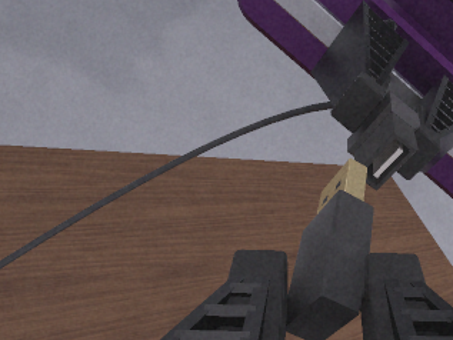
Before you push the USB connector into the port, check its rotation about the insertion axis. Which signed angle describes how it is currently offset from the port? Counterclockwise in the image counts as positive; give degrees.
+6°

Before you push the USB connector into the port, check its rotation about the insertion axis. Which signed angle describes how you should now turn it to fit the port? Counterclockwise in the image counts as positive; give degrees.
-6°

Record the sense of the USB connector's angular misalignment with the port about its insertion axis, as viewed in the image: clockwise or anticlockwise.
anticlockwise

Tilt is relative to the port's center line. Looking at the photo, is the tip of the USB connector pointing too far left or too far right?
It's pointing too far right.

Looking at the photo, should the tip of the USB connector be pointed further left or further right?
It should be pointed further left.

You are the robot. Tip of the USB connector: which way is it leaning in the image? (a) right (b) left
a

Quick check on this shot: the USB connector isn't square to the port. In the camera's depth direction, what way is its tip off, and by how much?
Toward the camera, 11°

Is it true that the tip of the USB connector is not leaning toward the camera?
No

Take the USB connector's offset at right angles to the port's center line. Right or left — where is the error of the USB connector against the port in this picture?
Left

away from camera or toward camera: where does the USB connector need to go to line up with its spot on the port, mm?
away from camera, 5 mm

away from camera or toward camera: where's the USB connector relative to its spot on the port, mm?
toward camera, 5 mm

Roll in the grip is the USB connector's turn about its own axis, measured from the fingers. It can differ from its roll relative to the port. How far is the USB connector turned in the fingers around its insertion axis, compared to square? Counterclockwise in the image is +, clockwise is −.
-28°
